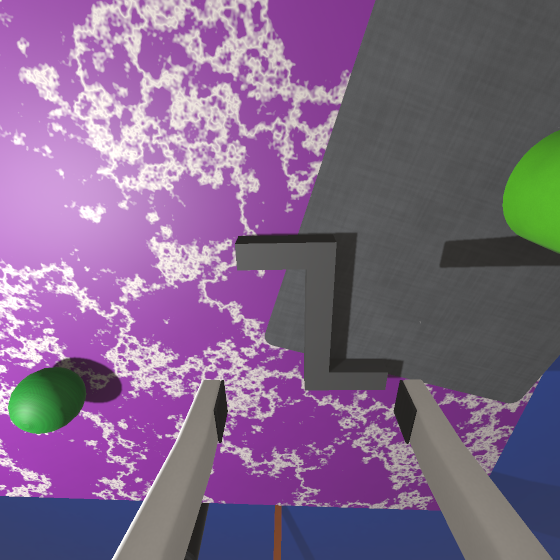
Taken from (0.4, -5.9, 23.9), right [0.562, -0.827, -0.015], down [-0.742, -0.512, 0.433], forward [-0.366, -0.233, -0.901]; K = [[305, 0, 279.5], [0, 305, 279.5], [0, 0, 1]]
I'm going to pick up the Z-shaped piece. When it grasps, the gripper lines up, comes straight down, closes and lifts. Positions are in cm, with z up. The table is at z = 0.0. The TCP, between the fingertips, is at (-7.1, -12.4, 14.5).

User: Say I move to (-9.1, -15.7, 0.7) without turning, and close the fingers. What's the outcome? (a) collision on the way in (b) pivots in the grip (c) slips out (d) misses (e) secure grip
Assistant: e
